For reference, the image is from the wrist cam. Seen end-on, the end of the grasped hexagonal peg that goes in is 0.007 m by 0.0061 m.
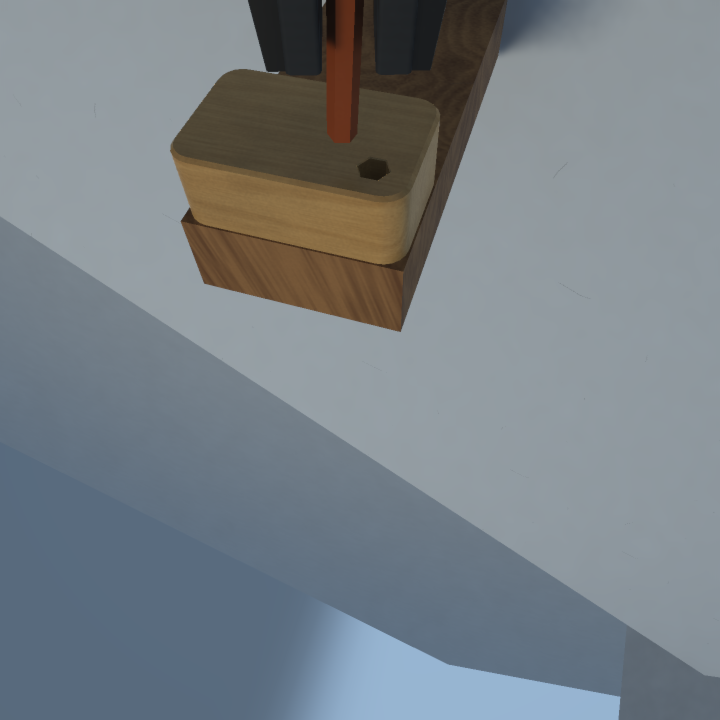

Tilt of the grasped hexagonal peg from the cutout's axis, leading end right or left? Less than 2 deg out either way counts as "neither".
left
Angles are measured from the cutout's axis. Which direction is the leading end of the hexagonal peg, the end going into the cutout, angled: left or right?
left
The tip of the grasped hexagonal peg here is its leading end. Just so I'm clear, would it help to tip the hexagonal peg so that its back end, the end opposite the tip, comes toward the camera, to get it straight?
No
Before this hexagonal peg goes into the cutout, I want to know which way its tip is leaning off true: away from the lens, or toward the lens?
Away from the lens
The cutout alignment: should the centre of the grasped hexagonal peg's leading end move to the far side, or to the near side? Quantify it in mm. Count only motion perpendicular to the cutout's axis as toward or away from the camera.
2.4 mm to the near side
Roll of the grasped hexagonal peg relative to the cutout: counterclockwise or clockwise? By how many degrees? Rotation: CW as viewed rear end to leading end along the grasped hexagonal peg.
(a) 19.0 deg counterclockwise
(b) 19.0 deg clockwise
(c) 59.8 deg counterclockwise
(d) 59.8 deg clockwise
a
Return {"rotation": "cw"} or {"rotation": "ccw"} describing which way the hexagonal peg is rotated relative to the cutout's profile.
{"rotation": "ccw"}
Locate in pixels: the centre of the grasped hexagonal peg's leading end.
(342, 134)
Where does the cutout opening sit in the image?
(373, 168)
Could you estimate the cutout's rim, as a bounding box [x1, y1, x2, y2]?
[357, 157, 389, 179]
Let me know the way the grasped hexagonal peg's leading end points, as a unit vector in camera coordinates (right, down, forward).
[-0.04, 0.46, 0.89]
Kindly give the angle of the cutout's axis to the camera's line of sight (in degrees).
49.9
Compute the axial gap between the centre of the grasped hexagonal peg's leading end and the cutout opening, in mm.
8.2
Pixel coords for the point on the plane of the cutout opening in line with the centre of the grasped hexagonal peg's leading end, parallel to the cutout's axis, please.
(343, 162)
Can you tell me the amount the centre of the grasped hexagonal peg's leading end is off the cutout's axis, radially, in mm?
7.5
